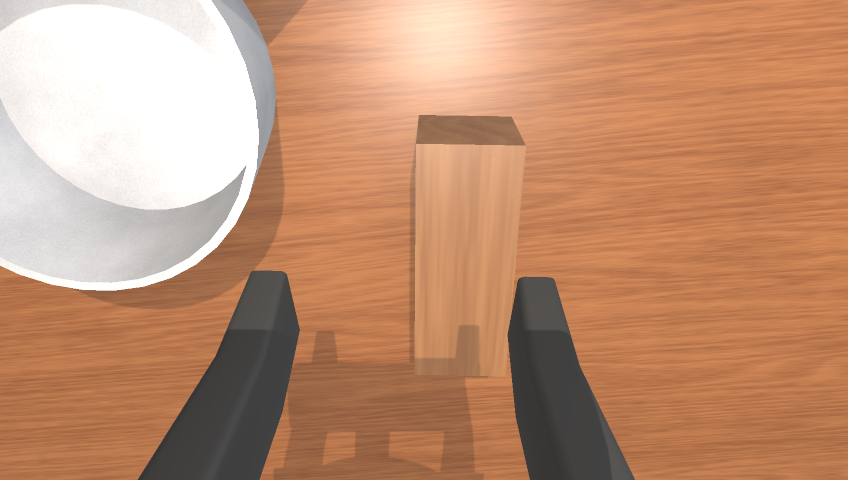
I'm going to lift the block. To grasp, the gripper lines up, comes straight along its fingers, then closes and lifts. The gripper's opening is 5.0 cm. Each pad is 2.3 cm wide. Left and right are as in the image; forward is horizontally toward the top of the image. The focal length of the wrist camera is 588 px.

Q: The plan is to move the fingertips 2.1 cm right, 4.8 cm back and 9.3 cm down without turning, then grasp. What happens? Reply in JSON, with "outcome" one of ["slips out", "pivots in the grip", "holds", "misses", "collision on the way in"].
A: {"outcome": "holds"}

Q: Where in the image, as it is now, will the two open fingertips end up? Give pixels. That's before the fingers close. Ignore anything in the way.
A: [405, 284] and [528, 287]

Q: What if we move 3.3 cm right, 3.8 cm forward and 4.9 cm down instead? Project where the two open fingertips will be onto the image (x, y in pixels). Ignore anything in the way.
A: [439, 95] and [620, 98]

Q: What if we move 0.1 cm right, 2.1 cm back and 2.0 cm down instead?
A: [321, 330] and [502, 334]
